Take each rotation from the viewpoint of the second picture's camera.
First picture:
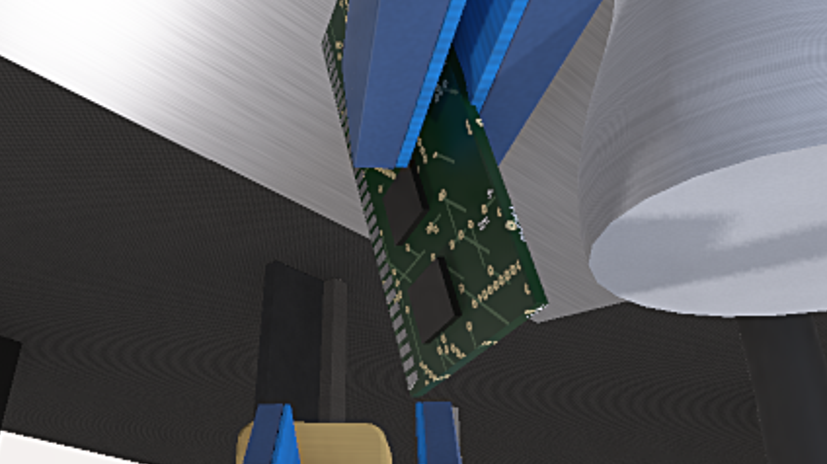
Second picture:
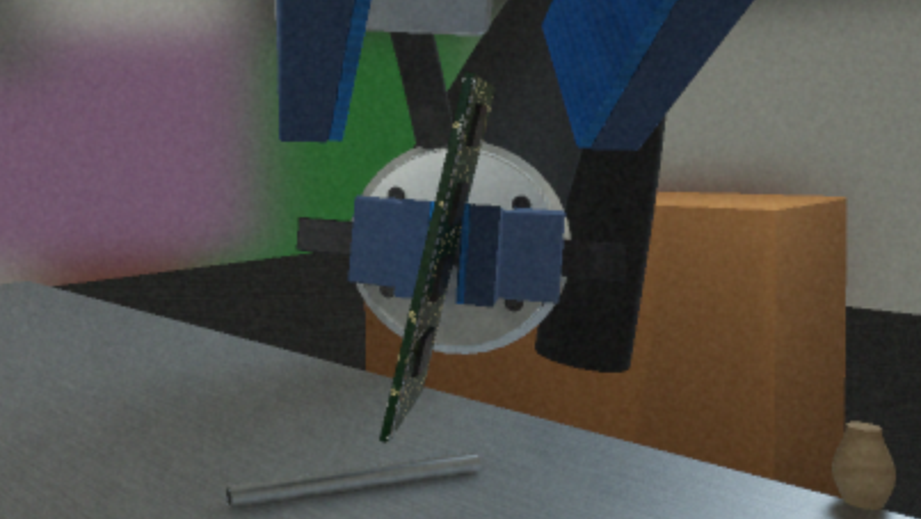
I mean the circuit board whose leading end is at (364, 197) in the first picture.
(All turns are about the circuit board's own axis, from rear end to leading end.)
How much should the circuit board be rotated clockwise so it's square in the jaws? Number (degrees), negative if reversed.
-9
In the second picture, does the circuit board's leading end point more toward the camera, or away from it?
toward
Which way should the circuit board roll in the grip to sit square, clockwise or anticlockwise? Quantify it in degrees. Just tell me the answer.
9° anticlockwise
